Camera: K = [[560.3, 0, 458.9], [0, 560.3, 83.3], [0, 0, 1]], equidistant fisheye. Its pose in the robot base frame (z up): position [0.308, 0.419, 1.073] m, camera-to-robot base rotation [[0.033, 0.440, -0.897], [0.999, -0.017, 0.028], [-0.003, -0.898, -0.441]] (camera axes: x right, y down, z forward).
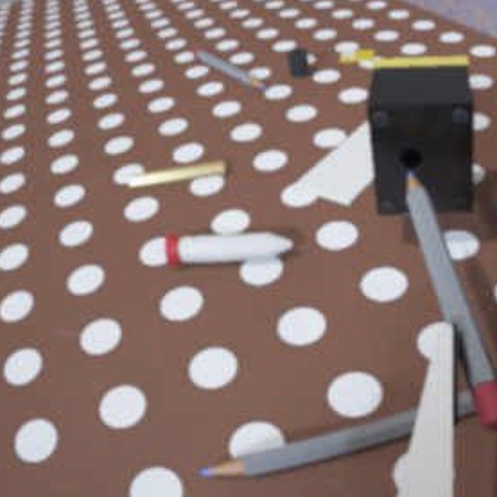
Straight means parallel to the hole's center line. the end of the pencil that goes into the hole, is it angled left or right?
left

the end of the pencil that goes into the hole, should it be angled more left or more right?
right

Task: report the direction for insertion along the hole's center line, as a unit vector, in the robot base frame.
[-1.00, -0.03, 0.00]

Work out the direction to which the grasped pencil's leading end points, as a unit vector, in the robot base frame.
[-0.97, -0.22, -0.01]

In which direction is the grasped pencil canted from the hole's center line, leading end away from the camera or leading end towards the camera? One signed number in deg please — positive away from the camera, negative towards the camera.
1

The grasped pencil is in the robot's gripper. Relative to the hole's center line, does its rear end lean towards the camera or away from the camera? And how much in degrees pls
1° towards

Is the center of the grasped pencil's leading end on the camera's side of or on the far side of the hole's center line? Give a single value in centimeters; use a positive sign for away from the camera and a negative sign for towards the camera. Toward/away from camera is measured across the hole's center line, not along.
0.01
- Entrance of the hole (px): (411, 159)
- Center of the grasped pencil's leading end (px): (409, 172)
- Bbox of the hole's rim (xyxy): [399, 149, 423, 169]
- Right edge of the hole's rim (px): (423, 159)
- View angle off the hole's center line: 34°
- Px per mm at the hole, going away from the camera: 2.0
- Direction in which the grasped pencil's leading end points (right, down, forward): [-0.26, -0.41, 0.87]
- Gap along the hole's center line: 0.95 cm
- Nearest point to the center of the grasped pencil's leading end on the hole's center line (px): (411, 172)
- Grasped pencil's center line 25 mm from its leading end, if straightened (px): (409, 211)
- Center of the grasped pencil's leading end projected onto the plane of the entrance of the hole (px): (409, 159)
